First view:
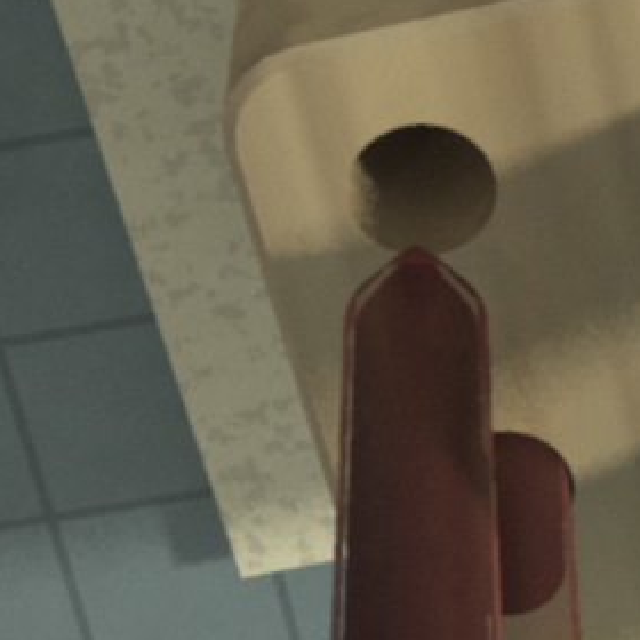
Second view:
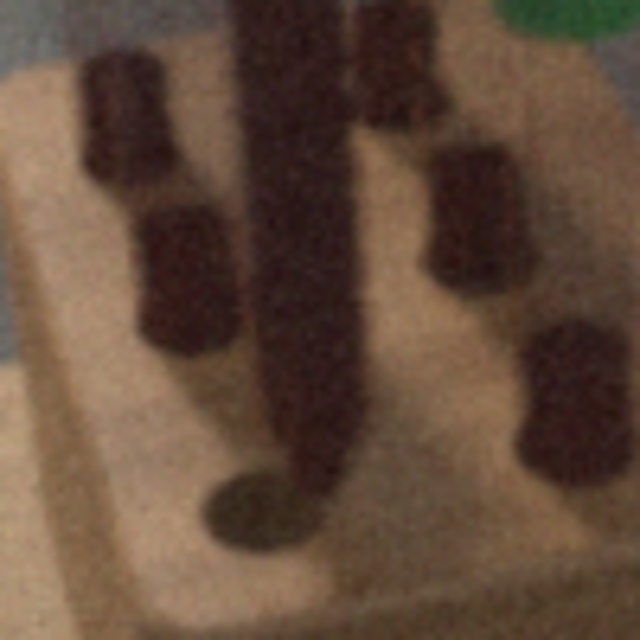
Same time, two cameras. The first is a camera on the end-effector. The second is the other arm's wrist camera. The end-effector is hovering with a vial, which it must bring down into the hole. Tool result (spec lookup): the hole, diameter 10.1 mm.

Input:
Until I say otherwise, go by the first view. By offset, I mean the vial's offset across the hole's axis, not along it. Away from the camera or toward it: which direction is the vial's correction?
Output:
Toward the camera.

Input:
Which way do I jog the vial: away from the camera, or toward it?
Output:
toward
